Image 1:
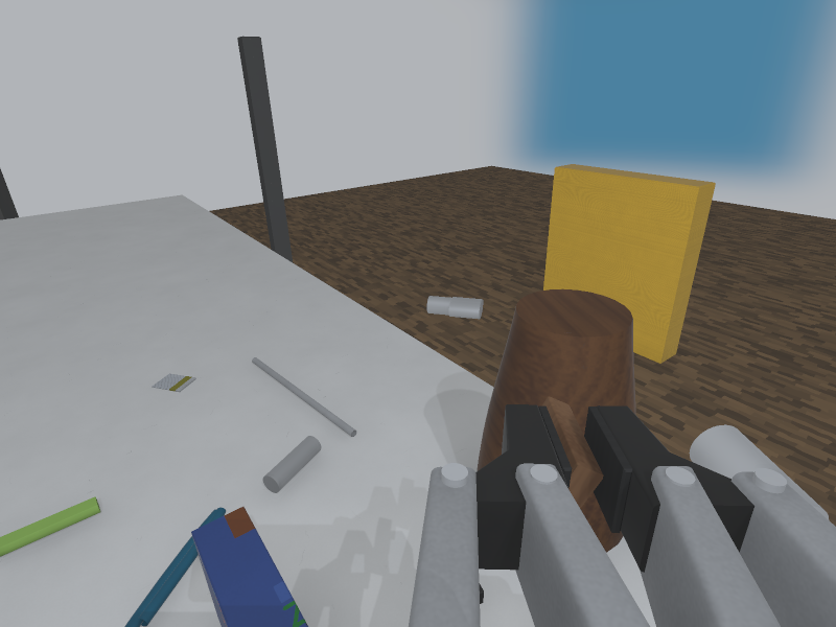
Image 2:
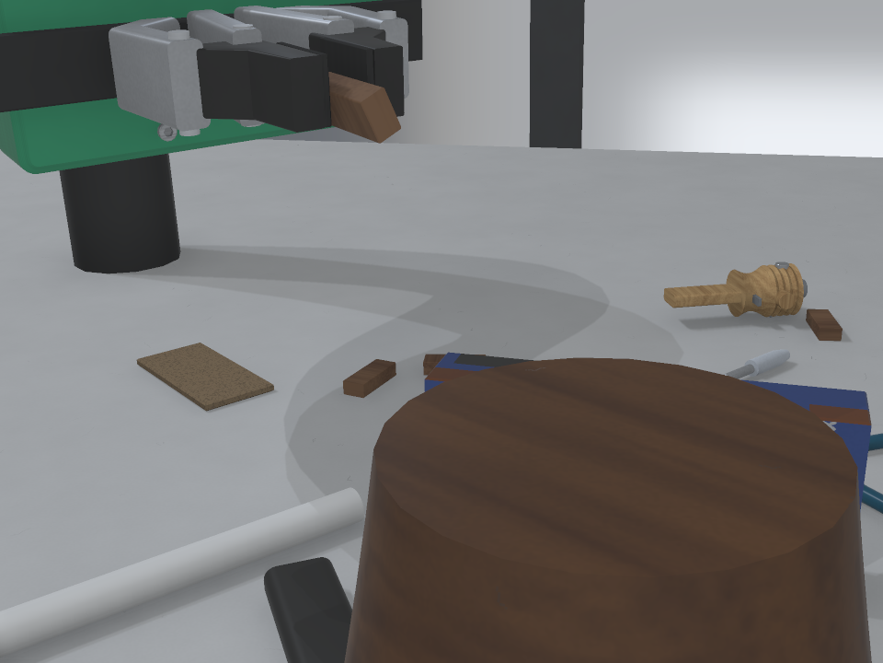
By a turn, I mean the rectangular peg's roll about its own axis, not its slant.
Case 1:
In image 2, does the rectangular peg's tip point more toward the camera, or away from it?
toward
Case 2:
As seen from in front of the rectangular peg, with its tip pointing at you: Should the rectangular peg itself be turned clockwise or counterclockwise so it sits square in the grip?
clockwise
